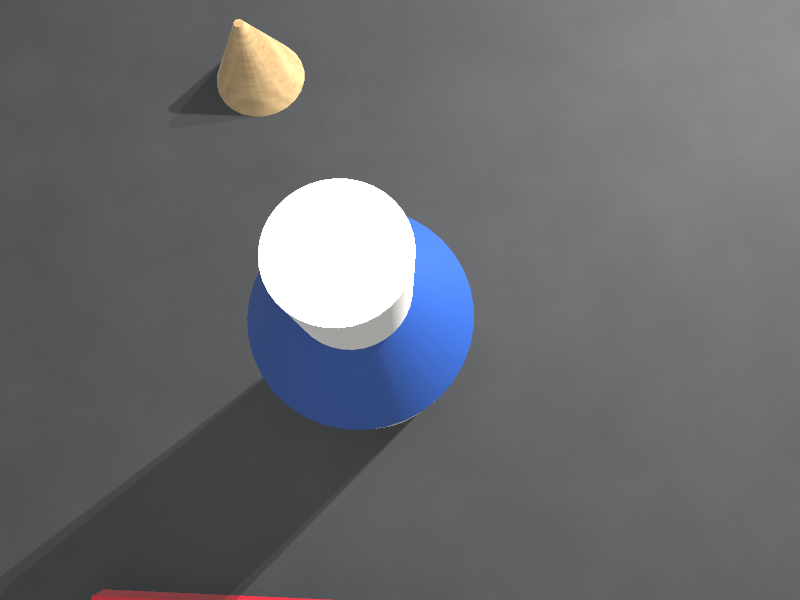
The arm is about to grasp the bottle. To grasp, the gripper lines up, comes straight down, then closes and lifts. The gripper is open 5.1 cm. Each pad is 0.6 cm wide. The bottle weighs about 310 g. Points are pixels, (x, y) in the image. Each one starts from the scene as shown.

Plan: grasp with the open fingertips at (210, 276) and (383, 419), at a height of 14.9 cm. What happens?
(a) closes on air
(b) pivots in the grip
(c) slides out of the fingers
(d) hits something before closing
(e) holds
c

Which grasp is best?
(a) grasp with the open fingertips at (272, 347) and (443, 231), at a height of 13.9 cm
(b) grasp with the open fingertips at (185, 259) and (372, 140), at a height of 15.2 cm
(a)

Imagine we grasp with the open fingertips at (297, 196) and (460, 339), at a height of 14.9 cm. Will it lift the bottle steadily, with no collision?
Yes.
